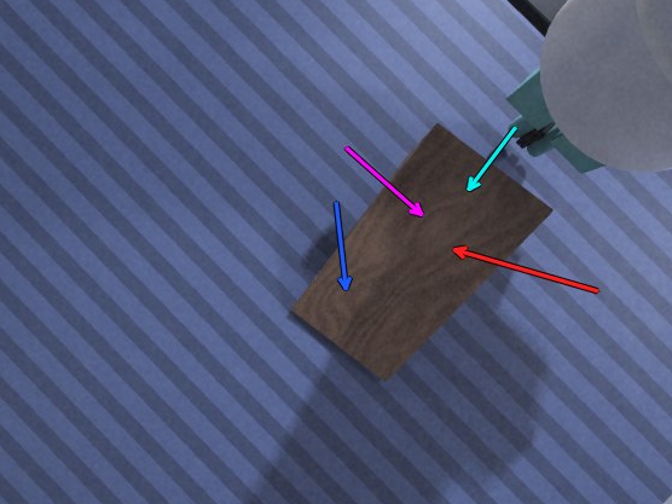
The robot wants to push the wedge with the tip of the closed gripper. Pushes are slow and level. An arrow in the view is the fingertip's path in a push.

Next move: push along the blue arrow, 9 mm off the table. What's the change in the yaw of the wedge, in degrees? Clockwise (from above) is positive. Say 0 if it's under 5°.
-25
